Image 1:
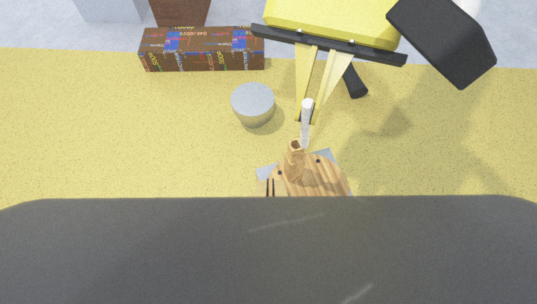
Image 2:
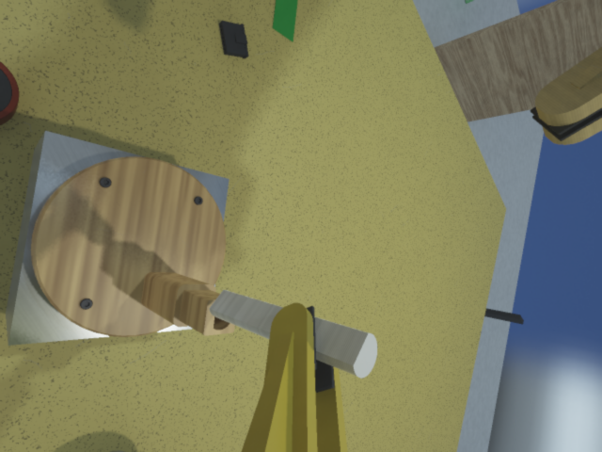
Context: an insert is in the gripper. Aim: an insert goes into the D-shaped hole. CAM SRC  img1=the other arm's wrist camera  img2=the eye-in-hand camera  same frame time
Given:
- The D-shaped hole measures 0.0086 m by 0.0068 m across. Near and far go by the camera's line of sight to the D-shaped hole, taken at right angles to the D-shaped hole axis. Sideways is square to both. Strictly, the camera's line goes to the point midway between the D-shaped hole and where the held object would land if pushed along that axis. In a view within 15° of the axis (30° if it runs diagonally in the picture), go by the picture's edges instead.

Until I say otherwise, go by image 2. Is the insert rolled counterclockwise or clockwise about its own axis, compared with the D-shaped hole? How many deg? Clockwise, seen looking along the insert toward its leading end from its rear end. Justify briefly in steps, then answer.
Across its leading end, its midline runs from (212, 315) to (229, 292)
Matched to the D-shaped hole, that would run from (219, 317) to (222, 289)
So it's rolled about 37° clockwise
Answer: Clockwise, 37 degrees

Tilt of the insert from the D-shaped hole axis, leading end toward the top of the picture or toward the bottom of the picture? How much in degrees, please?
Down, 1 degree

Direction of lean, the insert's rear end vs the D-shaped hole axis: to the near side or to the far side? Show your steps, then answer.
Leading end at (221, 303)
50 mm back along its center line: (360, 353)
If it were straight, that would be at (353, 356)
The difference has a component of 5.2 px to the far side
At about 3.01 px/mm, that's 5.2 / 3.01 = 1.7 mm
Its rear end leans asin(1.7 / 50) = 2° that way, so its leading end points to the near side
Answer: Far side

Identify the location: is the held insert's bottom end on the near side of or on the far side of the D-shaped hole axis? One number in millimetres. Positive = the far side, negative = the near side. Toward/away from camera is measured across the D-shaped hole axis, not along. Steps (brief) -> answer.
Image 2: leading end at (221, 303), D-shaped hole at (221, 316)
Image 1: leading end at (304, 144), D-shaped hole at (296, 144)
Let g be the gap along the axis, d the offset away from image 2's camera, and s the offset downward in image 2
s ≈ -3.6 mm
In image 2 it looks -1.8 mm out along the axis: 0.55 g + 0.83 d + 0.02 s = -1.8
In image 1 it looks 6.8 mm across the axis (right is positive): -1.0 d - 0.06 s = 6.8
Solving: g = 6.8 mm, d = -6.6 mm
Answer: -6.6
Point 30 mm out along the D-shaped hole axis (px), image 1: (298, 122)
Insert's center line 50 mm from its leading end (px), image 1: (308, 104)
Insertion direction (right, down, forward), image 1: [0.02, 0.51, 0.86]
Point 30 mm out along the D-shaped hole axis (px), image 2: (279, 343)
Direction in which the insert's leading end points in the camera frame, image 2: [-0.71, -0.03, 0.70]
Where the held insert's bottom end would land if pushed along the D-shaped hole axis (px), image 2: (210, 299)
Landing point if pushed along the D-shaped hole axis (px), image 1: (304, 148)
